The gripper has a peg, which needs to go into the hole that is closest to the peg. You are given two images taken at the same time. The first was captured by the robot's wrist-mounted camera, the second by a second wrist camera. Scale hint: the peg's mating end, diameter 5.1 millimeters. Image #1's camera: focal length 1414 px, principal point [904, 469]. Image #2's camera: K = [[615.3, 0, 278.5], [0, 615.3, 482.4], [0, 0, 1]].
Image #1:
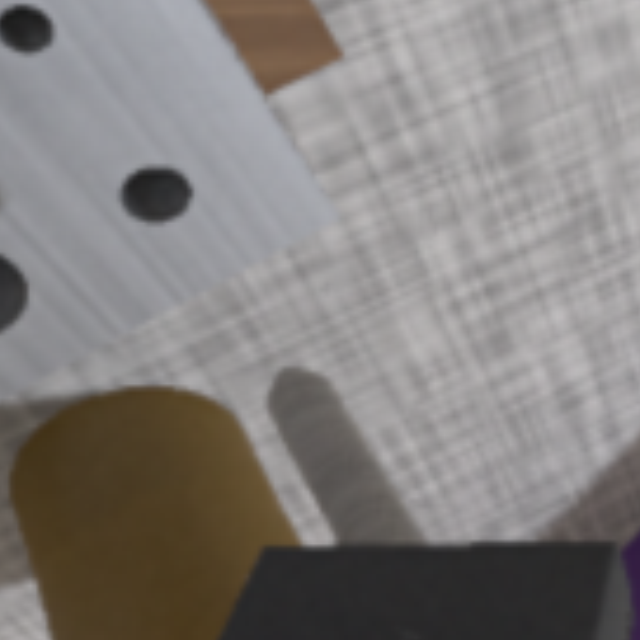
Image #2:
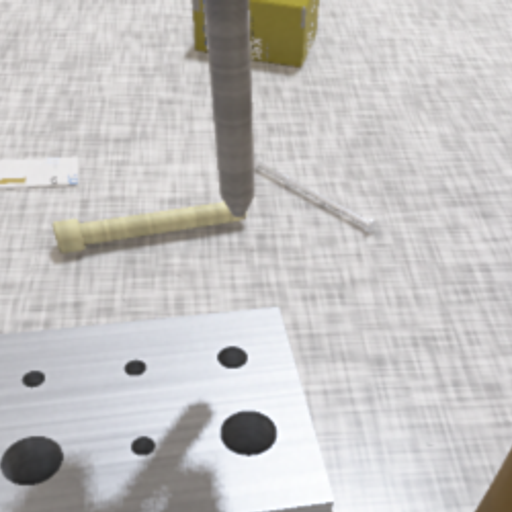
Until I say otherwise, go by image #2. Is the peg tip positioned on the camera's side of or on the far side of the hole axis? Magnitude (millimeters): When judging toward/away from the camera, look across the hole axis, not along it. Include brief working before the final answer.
Image #2: tip at [238, 213], hole at [232, 357]
Image #1: tip at [288, 377], hole at [156, 194]
Let g be the gap along the axis, d the offset away from image #2's camera, and s the offset to the right in image #2
s ≈ 1.3 mm
In image #2 it looks 20.5 mm out along the axis: 0.7 g + 0.71 d - 0.01 s = 20.5
In image #1 it looks 2.6 mm across the axis (right is positive): 1.0 d + 0.03 s = 2.6
Solving: g = 26.7 mm, d = 2.6 mm
Answer: 2.6 mm to the far side
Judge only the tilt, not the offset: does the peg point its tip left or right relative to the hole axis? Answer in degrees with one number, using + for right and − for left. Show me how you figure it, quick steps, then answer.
Tip at [238, 213]
20 mm back along its center line: [229, 57]
If it were straight, that would be at [237, 58]
The difference has a component of 8.2 px left
At about 8.49 px/mm, that's 8.2 / 8.49 = 1.0 mm
Its back end leans asin(1.0 / 20) = 3° that way, so its tip points right
Answer: 3
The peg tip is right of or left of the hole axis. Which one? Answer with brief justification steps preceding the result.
Tip at [238, 213], hole at [232, 357]
Gap along the axis ≈ 26.7 mm
Pushed straight in, it lands at [239, 346]
Its miss has a component of 7.1 px right
Scale that way ≈ 5.56 px/mm
Offset = 7.1 / 5.56 = 1.3 mm
Answer: Right
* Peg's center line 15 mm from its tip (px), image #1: [355, 494]
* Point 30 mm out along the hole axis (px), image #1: [261, 406]
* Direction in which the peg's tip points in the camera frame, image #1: [-0.57, -0.59, 0.58]
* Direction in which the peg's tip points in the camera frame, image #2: [0.00, 0.56, 0.83]
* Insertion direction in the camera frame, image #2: [-0.05, 0.54, 0.84]
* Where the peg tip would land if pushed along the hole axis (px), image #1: [193, 195]
